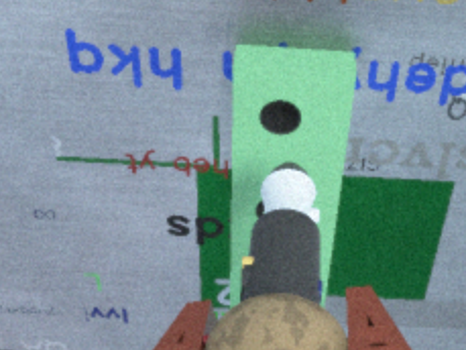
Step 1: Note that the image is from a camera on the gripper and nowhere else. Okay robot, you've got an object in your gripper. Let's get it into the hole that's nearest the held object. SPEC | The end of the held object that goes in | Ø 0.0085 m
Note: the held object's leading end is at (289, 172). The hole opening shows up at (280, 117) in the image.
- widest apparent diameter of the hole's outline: 40 px
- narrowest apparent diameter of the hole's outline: 32 px
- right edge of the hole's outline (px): (300, 118)
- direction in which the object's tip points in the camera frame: [0.01, -0.55, 0.83]
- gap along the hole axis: 20.4 mm
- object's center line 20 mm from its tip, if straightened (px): (287, 239)
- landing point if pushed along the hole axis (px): (291, 117)

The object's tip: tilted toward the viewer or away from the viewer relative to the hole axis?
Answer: away

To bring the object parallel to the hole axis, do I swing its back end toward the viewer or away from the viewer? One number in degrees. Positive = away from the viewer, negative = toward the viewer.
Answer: 5
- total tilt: 5°
